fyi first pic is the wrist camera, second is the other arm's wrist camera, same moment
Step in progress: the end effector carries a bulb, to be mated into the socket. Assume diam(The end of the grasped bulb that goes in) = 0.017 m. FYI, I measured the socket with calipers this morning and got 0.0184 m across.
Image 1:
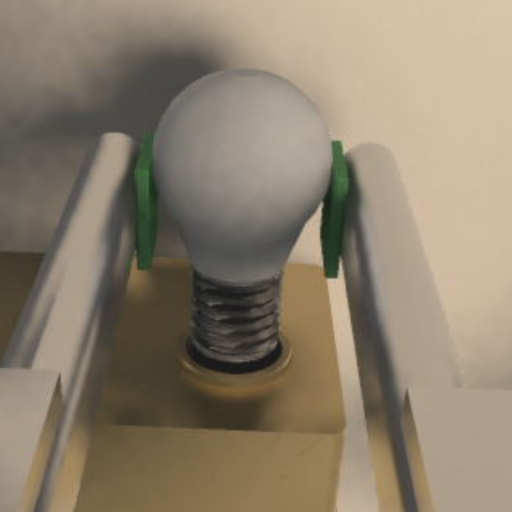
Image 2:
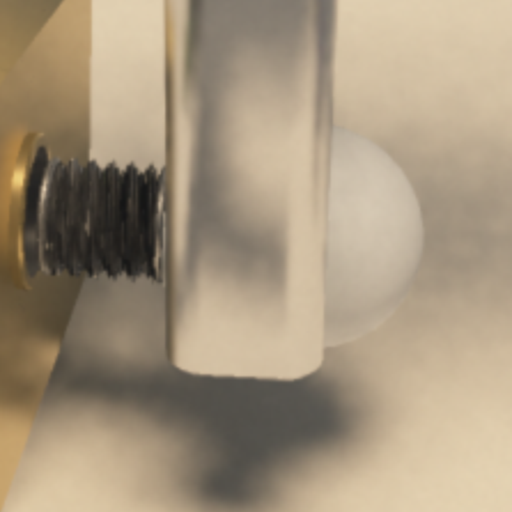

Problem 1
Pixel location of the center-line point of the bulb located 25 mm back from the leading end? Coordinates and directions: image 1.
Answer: (239,218)
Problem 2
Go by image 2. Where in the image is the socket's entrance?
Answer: (38,211)
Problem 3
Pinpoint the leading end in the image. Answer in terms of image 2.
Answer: (46,215)
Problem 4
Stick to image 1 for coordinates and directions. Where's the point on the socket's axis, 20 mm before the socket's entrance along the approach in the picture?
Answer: (238,251)
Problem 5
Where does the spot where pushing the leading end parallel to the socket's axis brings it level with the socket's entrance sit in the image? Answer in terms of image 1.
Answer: (234,344)
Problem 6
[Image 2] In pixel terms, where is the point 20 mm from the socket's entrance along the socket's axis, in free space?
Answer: (181,221)
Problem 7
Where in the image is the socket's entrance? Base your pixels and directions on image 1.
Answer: (234,346)
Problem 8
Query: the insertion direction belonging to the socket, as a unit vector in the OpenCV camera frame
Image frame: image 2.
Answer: [-0.99, -0.07, 0.10]
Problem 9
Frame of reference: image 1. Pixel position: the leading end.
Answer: (234,338)
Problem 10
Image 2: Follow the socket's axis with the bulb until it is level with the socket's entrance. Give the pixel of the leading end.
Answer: (38,214)
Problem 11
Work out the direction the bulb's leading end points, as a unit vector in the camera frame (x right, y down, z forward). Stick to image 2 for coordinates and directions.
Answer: [-0.99, -0.06, 0.11]
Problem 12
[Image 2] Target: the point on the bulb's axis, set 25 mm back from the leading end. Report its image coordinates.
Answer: (226,228)
